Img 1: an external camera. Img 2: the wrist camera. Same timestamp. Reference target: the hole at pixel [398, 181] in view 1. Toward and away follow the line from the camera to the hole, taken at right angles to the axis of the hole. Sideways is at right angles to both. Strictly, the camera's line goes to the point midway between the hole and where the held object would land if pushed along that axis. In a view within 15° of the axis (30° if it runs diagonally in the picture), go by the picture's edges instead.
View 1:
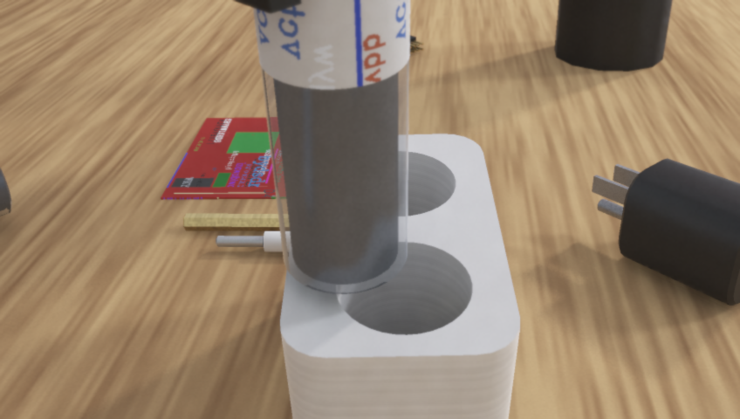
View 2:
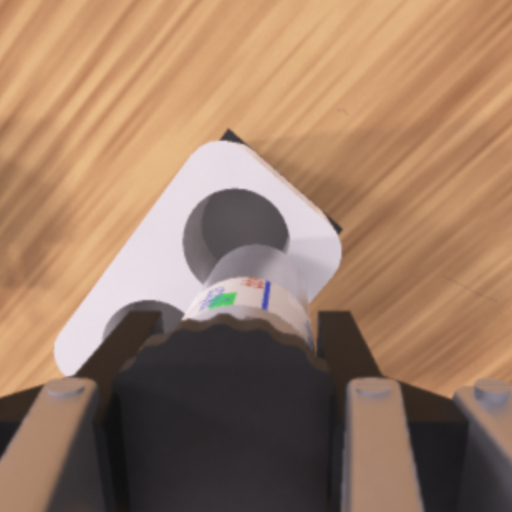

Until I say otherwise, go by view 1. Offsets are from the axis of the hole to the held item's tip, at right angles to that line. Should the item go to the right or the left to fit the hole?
It should go to the right.

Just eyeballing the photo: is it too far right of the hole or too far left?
It's too far left.

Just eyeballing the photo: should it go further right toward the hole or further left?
It should go further right.

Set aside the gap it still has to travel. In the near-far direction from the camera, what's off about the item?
It's too near the camera.
